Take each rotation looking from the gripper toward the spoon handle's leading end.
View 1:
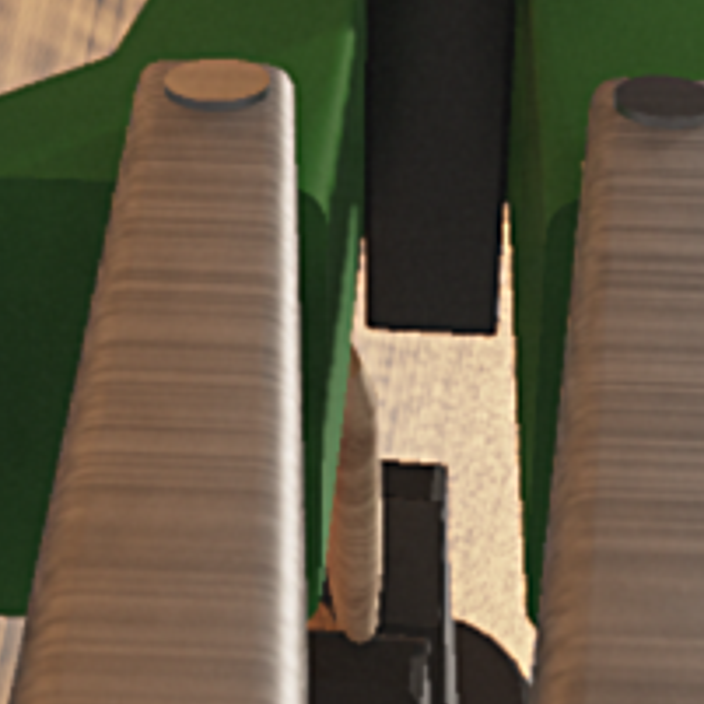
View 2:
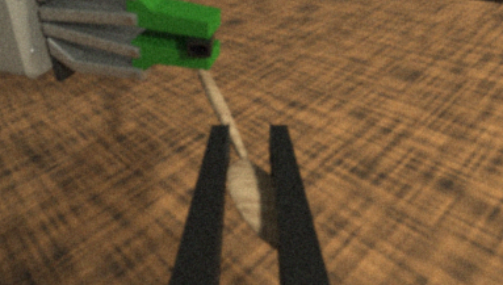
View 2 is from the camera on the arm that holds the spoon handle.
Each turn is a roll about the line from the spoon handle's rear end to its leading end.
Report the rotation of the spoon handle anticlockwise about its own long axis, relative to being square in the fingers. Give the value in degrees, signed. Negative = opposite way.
-32
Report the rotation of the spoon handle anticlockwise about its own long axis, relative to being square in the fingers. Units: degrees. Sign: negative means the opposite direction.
-32
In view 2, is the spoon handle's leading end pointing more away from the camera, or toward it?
away
